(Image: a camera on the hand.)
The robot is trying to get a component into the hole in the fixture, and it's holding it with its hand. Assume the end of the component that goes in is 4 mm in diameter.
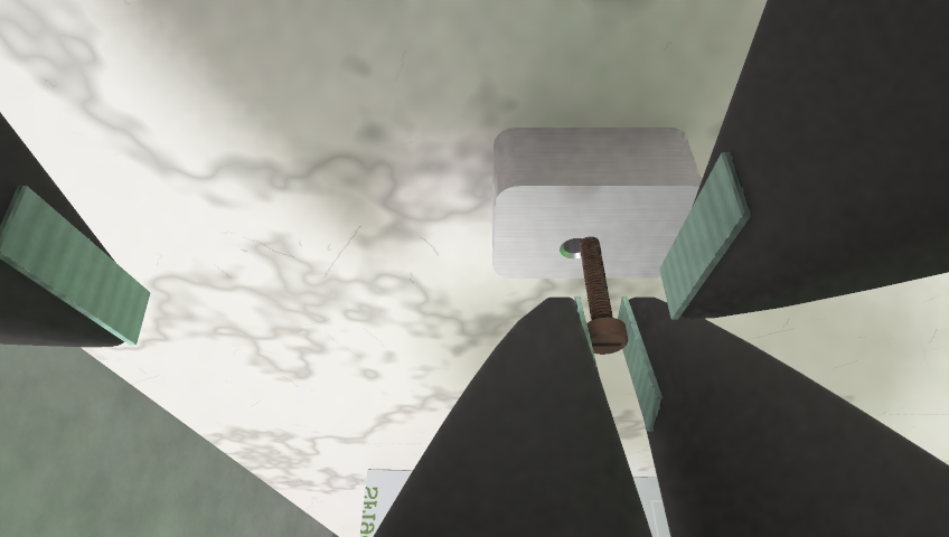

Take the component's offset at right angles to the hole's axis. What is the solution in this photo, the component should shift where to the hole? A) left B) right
A
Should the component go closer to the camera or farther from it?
Farther
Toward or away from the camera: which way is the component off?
Toward the camera
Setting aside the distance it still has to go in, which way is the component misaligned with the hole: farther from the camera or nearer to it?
Nearer
